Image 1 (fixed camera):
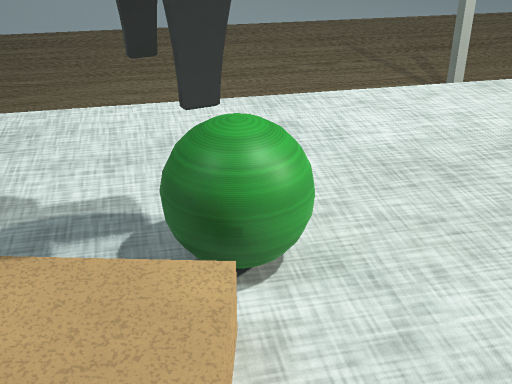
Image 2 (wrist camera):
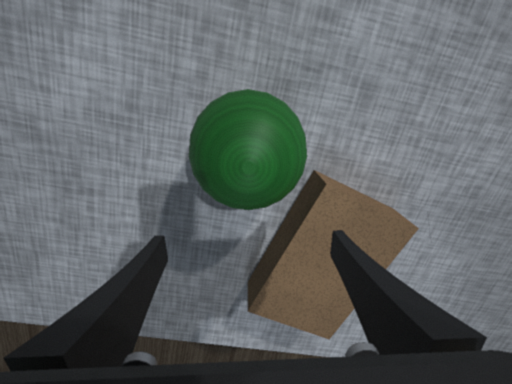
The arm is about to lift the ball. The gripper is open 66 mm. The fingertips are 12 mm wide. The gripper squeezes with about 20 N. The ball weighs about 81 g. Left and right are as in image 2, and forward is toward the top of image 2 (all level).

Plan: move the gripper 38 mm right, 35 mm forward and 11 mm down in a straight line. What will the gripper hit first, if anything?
Nothing
